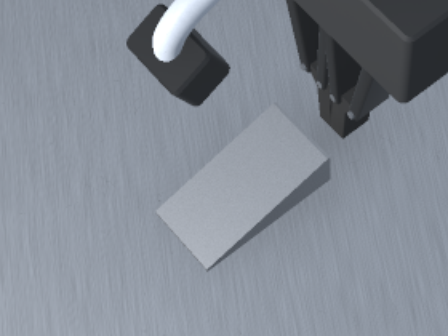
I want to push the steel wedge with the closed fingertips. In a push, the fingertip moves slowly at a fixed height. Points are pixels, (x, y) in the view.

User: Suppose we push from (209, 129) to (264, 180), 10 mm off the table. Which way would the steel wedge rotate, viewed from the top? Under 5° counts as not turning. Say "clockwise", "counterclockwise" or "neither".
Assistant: neither
